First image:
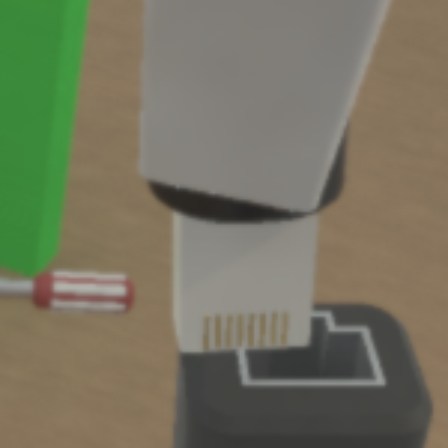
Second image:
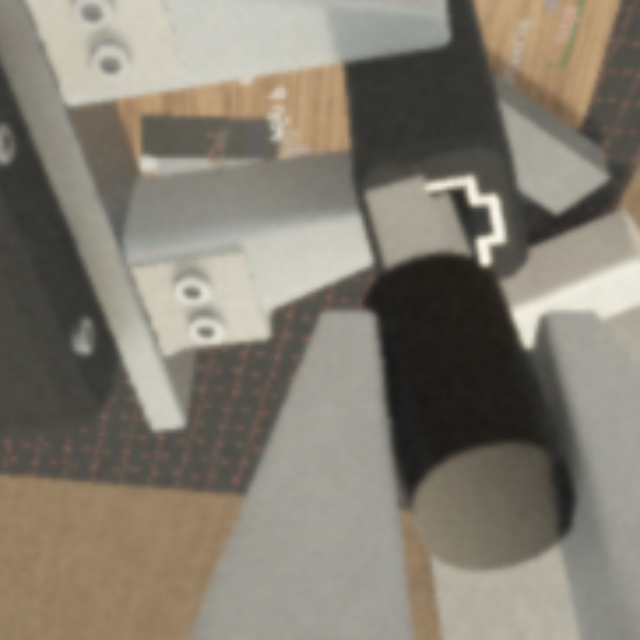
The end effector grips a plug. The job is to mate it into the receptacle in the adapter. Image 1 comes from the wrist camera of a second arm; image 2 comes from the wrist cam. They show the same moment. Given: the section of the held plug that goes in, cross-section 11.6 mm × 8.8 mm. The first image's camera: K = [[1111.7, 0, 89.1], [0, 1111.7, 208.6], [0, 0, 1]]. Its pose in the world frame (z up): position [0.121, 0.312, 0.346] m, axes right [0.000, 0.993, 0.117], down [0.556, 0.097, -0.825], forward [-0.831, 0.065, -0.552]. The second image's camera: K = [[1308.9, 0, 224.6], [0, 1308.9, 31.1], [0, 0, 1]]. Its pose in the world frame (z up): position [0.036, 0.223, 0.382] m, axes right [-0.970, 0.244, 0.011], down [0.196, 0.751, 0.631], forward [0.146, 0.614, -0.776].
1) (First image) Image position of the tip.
[238, 330]
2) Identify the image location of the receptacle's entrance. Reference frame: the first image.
[307, 355]
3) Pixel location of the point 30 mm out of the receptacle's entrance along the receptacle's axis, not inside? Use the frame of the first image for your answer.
[346, 86]
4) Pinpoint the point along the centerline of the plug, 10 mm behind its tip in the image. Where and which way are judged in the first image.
[242, 236]
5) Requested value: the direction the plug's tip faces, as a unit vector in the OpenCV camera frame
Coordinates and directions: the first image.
[0.03, 0.88, 0.47]
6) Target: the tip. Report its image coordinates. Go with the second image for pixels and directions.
[404, 222]
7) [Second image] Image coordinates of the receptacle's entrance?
[444, 227]
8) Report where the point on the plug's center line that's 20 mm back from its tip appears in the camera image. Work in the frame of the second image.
[443, 346]
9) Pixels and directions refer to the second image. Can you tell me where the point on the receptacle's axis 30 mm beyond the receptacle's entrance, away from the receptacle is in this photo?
[478, 427]
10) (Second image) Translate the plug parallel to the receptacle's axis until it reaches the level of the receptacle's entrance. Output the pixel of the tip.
[400, 183]
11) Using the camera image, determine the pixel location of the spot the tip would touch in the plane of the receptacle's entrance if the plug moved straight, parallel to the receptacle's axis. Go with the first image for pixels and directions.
[233, 383]
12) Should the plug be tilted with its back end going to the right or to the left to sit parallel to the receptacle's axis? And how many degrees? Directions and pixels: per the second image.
6° left
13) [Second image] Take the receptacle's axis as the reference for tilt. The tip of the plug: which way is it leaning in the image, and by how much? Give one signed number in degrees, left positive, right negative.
6°
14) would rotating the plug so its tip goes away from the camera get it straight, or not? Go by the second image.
no
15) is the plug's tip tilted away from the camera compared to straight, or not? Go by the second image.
yes
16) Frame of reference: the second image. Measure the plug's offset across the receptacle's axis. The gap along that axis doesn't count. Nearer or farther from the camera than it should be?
nearer
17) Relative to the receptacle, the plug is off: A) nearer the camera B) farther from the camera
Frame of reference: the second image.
A
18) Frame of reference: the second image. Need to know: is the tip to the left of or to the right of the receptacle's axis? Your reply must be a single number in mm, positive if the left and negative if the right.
+4
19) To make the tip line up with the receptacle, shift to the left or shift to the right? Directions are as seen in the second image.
right
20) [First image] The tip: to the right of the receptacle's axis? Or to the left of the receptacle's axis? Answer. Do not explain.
left
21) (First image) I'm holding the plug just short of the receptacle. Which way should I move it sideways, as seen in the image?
Right.
